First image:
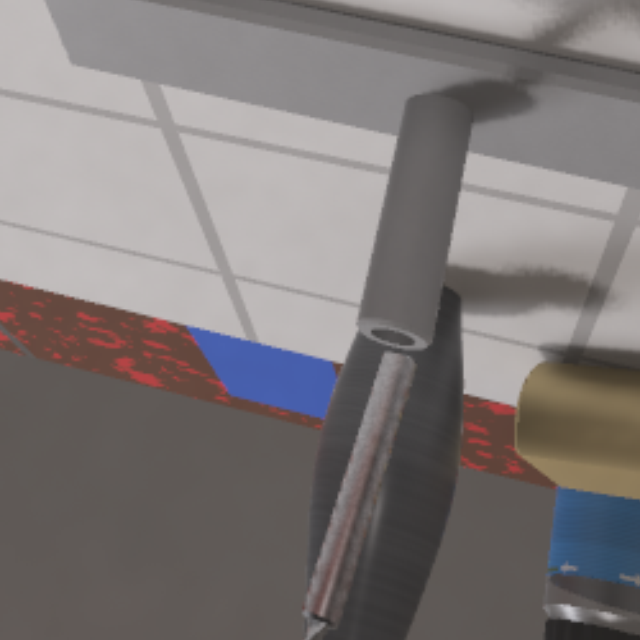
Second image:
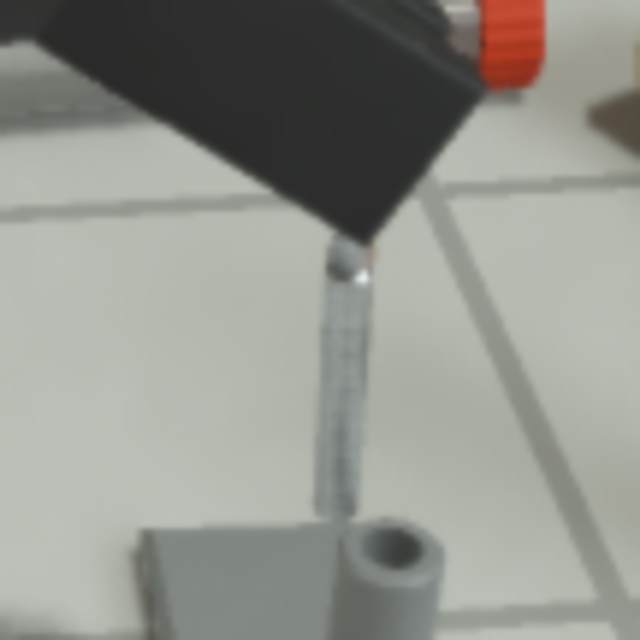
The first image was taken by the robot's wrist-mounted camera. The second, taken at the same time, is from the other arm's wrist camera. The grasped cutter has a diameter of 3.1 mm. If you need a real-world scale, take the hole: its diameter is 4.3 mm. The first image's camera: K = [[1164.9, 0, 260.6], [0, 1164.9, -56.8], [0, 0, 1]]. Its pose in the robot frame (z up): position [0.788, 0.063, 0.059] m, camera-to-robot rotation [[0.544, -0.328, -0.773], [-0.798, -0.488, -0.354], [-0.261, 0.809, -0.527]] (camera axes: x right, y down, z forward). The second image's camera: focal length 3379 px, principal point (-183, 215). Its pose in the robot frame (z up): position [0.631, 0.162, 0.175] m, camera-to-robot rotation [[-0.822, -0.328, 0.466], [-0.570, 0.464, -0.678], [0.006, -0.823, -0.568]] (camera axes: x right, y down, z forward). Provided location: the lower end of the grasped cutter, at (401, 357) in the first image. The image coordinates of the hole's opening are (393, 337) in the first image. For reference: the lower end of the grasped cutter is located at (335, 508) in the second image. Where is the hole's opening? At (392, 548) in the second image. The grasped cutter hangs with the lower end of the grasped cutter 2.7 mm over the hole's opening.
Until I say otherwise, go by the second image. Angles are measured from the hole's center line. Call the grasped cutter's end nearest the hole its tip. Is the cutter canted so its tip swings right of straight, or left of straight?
Right
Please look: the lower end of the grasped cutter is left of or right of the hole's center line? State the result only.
Left
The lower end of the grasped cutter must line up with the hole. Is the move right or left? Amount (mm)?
Right, 4 mm
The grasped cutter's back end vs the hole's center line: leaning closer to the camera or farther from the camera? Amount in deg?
Closer, 7°
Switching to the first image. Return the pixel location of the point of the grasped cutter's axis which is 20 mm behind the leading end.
(328, 592)
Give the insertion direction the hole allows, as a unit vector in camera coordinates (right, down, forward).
[0.26, -0.81, 0.53]
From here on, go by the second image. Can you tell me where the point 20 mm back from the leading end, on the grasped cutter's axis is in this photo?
(348, 289)
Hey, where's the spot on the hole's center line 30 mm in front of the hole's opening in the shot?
(441, 182)
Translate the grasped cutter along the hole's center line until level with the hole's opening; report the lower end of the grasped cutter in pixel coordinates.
(331, 539)
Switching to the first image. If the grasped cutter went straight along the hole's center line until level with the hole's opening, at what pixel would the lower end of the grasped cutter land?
(406, 328)
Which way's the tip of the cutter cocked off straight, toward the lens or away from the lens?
Away
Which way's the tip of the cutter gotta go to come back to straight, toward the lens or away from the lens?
Toward
